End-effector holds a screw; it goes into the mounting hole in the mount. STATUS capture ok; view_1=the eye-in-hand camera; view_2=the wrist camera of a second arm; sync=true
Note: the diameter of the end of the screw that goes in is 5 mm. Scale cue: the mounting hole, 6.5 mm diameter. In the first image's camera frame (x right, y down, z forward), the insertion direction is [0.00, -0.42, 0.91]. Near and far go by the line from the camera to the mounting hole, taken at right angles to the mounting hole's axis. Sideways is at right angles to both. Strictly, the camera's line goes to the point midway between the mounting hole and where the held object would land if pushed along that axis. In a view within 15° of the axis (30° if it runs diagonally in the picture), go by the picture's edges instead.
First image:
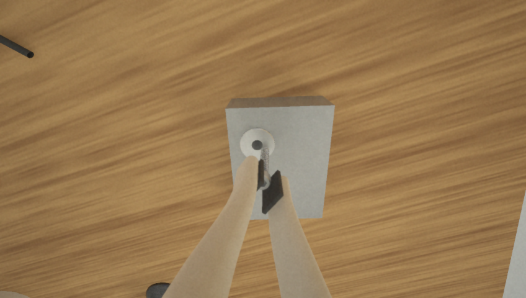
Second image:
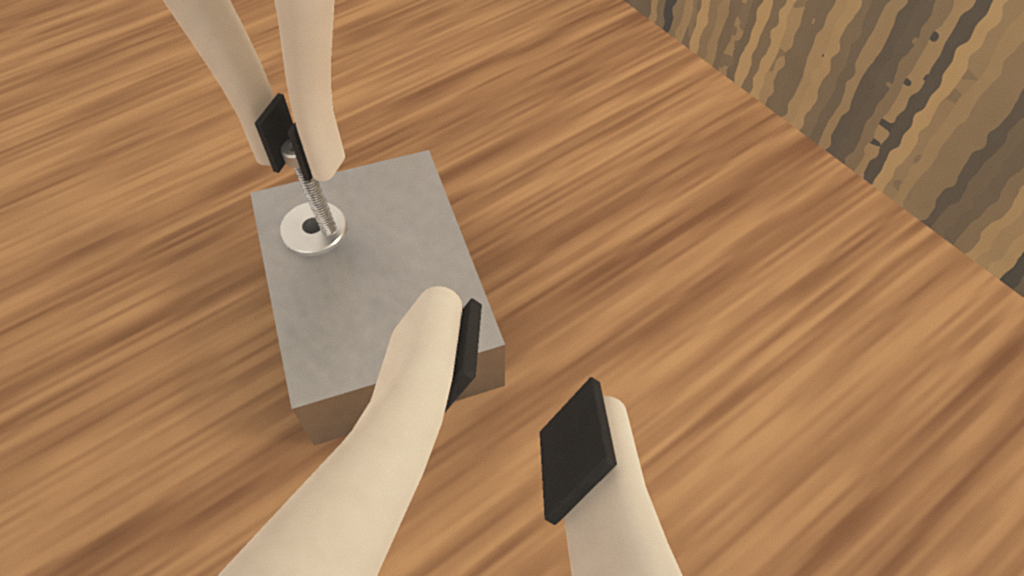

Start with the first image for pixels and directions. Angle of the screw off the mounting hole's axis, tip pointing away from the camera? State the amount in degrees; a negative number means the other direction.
2

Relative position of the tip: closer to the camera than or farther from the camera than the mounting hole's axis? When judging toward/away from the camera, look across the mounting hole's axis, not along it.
farther

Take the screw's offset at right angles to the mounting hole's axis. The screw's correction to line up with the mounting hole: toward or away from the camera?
Toward

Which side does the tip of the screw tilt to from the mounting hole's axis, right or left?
right

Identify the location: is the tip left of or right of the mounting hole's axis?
right
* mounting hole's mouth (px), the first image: (257, 145)
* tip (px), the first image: (265, 151)
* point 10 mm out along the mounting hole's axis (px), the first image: (256, 152)
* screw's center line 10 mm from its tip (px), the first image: (264, 158)
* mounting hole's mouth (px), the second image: (312, 225)
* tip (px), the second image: (329, 230)
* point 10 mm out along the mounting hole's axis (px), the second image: (304, 204)
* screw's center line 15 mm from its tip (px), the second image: (315, 197)
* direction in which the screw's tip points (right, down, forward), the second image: [0.05, 0.57, 0.82]
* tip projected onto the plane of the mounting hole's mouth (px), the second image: (329, 230)
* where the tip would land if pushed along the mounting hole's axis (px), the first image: (265, 150)

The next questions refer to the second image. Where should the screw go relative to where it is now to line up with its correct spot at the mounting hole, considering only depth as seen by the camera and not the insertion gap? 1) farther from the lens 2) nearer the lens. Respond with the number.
1

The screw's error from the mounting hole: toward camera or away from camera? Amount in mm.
Toward camera, 4.0 mm.
